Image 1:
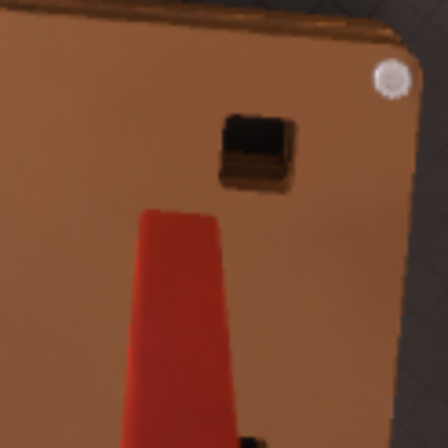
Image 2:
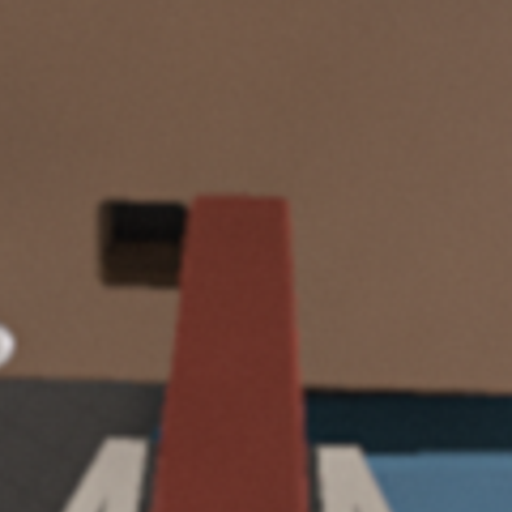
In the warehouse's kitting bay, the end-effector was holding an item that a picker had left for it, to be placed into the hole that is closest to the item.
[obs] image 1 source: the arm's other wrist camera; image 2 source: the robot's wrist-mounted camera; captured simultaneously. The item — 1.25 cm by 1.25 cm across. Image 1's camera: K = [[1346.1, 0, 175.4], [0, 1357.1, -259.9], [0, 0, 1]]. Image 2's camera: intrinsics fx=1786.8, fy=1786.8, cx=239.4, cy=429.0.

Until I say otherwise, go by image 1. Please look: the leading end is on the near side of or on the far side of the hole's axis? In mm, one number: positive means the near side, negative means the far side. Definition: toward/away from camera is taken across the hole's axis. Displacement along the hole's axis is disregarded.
-6.0
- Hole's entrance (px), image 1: [258, 154]
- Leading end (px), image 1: [176, 252]
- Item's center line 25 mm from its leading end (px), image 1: [176, 321]
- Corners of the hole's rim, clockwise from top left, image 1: [224, 113], [299, 119], [292, 195], [217, 188]
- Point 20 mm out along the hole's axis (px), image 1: [266, 192]
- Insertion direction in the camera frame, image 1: [0.00, 0.00, 1.00]
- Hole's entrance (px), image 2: [142, 244]
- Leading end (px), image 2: [239, 243]
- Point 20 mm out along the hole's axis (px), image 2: [133, 290]
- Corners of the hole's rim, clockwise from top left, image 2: [96, 198], [190, 201], [188, 290], [96, 287]
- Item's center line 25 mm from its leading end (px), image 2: [237, 309]
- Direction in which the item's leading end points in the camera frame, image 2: [0.01, -0.39, 0.92]
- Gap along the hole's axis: 25.5 mm
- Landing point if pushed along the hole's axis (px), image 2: [241, 188]
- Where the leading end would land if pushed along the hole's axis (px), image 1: [176, 196]
